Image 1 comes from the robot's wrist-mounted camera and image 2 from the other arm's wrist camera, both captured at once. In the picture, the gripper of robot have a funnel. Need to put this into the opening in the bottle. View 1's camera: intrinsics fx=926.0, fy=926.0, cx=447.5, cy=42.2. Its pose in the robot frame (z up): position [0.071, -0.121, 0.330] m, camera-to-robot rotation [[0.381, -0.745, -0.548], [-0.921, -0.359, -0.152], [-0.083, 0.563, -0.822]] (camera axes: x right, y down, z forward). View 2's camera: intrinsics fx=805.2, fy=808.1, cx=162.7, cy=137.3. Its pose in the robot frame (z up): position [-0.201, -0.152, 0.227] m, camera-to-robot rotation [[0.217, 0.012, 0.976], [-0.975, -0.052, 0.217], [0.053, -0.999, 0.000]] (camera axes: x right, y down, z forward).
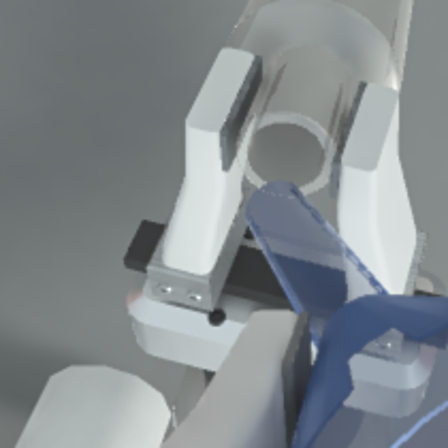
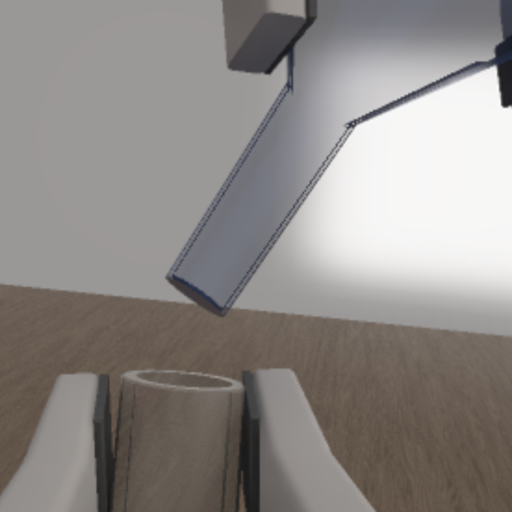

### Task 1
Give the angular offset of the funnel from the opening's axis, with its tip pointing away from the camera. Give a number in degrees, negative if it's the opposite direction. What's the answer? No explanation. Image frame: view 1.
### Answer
14
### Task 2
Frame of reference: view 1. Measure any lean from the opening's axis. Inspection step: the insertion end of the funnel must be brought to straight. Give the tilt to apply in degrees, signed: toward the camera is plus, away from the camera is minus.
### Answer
14°
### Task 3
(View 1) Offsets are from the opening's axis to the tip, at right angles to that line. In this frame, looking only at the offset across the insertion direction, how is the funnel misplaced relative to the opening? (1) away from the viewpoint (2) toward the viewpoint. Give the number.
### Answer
1
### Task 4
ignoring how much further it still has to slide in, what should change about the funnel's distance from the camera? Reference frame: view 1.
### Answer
make it closer
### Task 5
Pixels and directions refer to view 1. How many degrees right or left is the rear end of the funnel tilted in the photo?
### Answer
28° right.
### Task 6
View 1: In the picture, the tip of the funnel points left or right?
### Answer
left
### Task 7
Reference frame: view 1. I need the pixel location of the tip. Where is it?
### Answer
(274, 207)
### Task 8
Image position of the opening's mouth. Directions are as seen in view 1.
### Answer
(286, 156)
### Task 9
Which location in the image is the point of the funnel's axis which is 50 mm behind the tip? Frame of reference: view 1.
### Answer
(382, 363)
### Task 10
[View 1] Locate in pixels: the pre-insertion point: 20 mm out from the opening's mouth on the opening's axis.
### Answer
(267, 213)
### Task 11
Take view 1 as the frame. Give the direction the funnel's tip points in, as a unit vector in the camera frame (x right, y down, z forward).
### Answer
[-0.49, -0.34, 0.80]
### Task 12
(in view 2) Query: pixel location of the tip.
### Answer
(194, 297)
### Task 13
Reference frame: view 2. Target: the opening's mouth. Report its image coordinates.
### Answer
(184, 379)
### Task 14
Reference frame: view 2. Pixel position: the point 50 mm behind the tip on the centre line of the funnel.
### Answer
(343, 70)
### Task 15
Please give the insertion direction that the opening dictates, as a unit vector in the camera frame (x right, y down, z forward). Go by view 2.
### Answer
[-0.09, 0.98, -0.15]
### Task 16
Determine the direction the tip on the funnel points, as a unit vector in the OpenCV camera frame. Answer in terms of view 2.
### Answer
[-0.56, 0.78, -0.27]
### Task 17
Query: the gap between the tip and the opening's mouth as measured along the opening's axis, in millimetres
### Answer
13.9 mm
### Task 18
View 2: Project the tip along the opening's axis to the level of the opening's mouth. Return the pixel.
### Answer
(187, 382)
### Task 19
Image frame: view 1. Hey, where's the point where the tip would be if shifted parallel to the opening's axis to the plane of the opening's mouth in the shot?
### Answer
(286, 168)
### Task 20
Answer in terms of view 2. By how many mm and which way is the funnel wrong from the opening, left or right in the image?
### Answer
0.6 mm right
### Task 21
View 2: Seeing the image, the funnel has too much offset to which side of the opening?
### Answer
The right
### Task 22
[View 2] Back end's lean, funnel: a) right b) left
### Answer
a
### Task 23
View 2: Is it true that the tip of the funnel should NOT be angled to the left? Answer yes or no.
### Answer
yes
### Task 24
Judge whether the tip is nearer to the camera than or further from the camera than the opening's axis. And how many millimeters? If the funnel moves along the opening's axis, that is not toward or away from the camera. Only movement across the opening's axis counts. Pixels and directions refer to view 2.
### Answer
nearer, 3.0 mm
